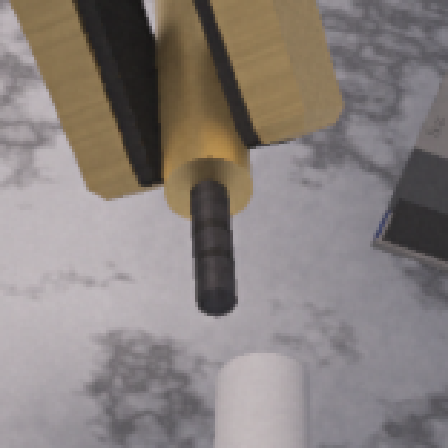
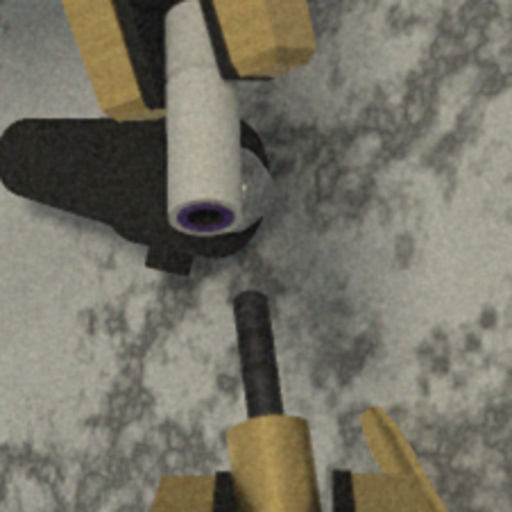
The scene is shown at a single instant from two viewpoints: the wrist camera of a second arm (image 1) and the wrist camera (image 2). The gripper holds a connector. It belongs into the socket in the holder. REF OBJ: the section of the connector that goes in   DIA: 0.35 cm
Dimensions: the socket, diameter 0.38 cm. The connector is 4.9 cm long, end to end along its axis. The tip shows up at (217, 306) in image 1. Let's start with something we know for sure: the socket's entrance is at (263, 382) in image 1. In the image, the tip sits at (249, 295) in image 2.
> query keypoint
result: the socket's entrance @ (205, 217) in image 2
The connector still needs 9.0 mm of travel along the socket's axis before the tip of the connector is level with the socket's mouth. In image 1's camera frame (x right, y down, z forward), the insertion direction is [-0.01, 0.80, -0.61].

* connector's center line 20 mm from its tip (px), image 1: (205, 144)
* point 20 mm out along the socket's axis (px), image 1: (265, 198)
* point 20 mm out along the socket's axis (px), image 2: (210, 405)
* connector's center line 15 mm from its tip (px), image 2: (269, 440)
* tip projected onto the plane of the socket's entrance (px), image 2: (246, 213)
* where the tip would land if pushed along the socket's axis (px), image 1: (214, 393)
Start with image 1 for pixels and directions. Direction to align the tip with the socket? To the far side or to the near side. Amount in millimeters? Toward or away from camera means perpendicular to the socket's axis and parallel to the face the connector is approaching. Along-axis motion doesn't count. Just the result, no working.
2 mm to the near side
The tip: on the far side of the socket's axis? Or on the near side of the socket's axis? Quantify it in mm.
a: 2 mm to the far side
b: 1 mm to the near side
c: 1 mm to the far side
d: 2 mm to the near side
a
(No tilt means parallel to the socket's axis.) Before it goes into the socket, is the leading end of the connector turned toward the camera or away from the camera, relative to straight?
toward
